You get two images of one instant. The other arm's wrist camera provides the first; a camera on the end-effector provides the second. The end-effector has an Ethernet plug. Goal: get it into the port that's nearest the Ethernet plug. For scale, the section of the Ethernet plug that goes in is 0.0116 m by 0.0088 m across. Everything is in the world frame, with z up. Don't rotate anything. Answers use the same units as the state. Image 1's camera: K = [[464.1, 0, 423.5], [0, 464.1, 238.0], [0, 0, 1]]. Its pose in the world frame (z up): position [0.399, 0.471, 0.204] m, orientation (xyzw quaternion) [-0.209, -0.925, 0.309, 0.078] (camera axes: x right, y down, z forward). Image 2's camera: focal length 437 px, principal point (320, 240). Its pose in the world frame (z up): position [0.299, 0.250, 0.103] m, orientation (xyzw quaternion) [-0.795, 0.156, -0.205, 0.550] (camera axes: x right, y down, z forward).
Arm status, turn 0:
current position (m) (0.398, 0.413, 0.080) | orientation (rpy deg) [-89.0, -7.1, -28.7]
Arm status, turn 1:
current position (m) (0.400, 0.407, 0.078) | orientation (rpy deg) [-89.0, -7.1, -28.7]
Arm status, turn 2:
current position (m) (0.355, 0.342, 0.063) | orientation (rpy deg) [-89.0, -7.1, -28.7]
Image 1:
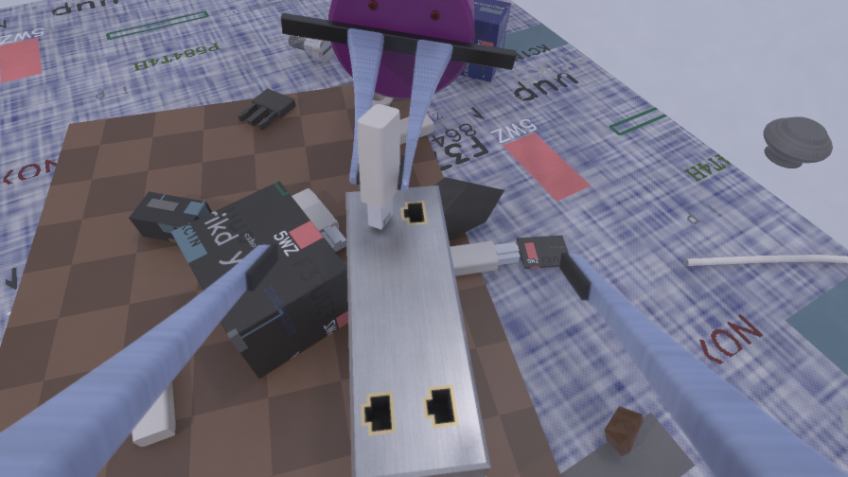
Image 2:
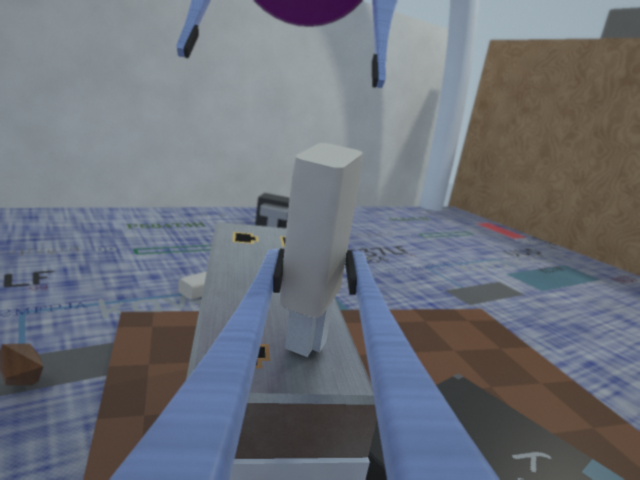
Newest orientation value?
[-89.0, -7.1, -28.7]
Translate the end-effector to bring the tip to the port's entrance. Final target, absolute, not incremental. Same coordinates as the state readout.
(0.338, 0.344, 0.061)
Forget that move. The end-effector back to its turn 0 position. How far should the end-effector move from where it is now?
(0.043, 0.071, 0.017)
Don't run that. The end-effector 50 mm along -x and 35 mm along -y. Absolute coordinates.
(0.305, 0.307, 0.063)
